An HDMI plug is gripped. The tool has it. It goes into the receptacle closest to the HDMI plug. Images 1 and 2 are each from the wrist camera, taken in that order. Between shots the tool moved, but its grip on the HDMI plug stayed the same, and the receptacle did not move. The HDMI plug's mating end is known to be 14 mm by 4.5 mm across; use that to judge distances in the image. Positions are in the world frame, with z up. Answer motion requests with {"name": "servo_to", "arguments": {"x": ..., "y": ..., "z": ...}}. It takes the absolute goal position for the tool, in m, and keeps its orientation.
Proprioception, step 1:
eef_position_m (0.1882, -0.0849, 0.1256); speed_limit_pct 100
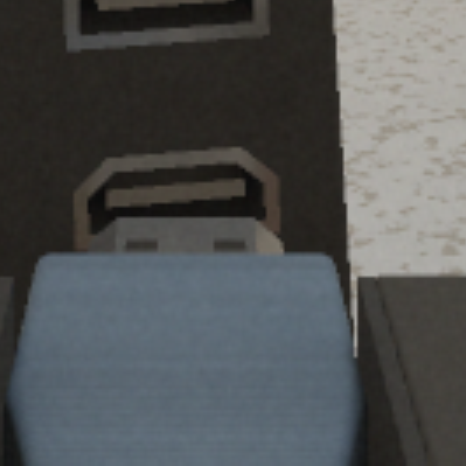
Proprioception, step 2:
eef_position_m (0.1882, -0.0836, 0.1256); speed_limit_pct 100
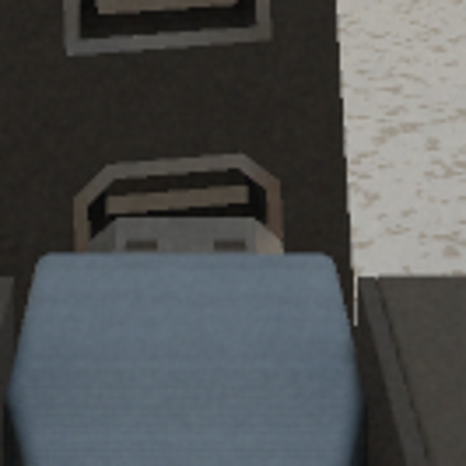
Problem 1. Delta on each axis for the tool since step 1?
(0.0000, 0.0013, 0.0000)

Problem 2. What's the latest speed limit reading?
100%
